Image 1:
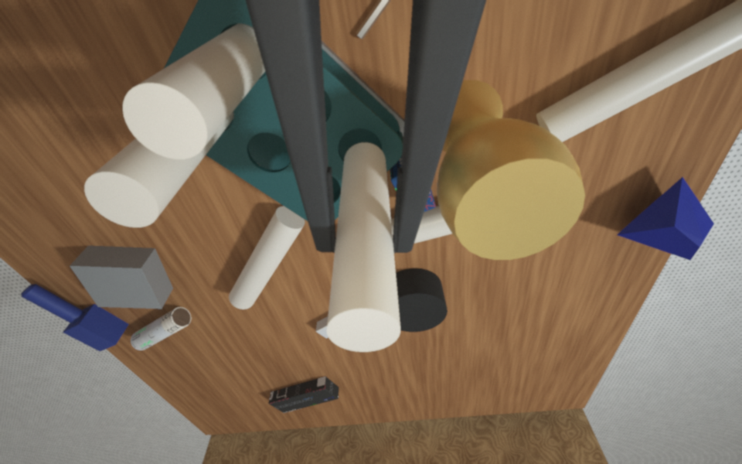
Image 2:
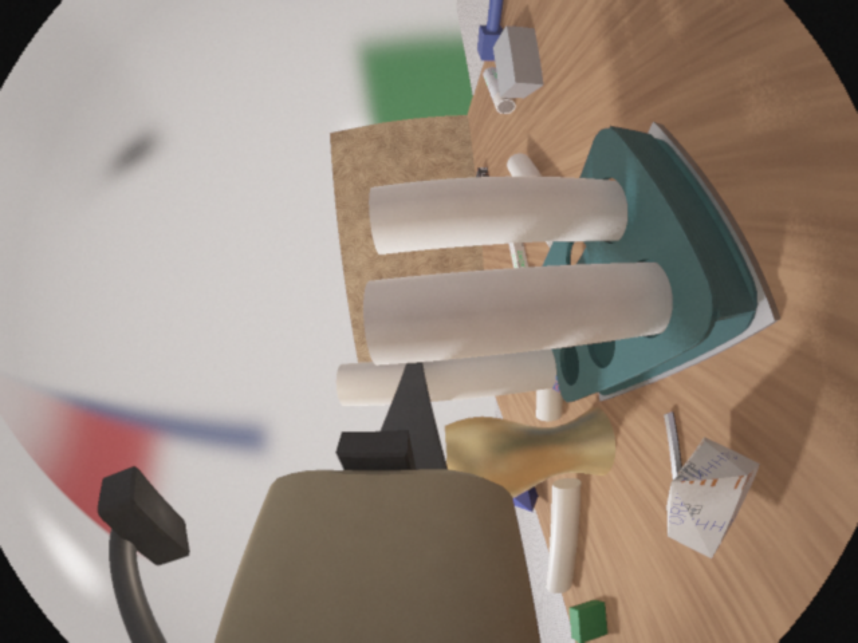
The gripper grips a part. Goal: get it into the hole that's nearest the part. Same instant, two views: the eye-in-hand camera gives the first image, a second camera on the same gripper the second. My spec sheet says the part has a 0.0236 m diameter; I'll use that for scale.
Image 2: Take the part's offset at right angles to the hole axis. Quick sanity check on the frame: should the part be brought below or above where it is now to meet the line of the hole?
Above

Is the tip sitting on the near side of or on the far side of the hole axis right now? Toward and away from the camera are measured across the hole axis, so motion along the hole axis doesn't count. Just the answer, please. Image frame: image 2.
far side
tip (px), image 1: (364, 161)
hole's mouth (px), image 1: (360, 149)
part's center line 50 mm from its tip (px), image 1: (364, 214)
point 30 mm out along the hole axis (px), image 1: (359, 175)
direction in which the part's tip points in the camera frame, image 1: [-0.01, -0.64, 0.77]
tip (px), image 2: (548, 367)
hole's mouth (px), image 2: (568, 362)
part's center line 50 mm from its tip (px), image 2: (458, 377)
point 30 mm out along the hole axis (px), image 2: (517, 368)
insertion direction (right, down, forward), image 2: [0.99, -0.09, -0.05]
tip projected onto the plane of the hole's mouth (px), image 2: (566, 364)
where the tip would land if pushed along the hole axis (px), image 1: (364, 152)

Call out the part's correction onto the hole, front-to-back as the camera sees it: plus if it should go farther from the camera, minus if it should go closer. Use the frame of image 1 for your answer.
-2 mm

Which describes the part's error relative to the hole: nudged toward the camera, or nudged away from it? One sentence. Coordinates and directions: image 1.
It's nudged away from the camera.
